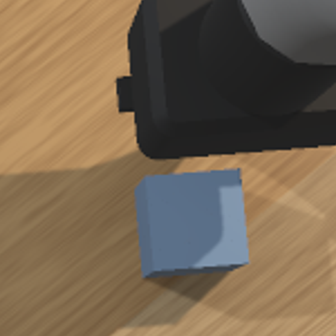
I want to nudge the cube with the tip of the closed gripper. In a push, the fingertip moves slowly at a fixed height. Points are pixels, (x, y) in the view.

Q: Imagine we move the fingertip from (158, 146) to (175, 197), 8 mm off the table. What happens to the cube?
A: It slides along with almost no turn.
